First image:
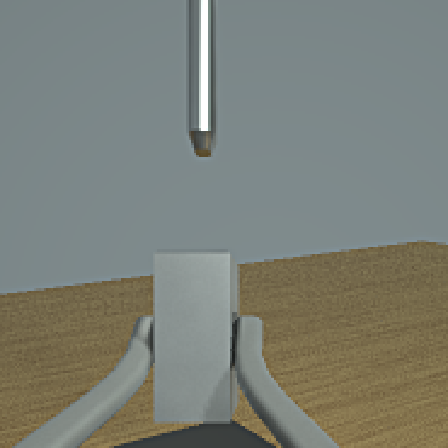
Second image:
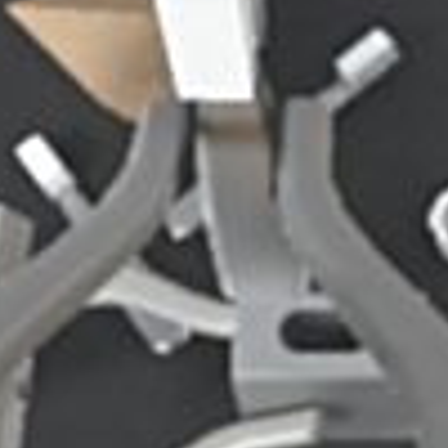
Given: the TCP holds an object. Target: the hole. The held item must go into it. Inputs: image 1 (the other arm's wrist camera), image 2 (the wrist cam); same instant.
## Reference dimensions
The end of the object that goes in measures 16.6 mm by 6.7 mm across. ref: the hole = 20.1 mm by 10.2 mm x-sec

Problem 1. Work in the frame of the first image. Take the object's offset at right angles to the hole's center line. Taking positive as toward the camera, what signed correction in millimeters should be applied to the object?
-10.5 mm
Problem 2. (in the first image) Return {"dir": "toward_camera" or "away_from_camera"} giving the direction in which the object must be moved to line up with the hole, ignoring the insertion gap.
{"dir": "away_from_camera"}
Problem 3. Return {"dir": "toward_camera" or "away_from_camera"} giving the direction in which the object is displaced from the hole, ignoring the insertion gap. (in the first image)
{"dir": "toward_camera"}
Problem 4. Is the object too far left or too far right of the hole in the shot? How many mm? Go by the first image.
Right, 1.4 mm
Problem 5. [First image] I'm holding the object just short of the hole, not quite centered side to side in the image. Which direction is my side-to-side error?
Rightward.
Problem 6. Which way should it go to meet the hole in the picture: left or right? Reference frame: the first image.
Left
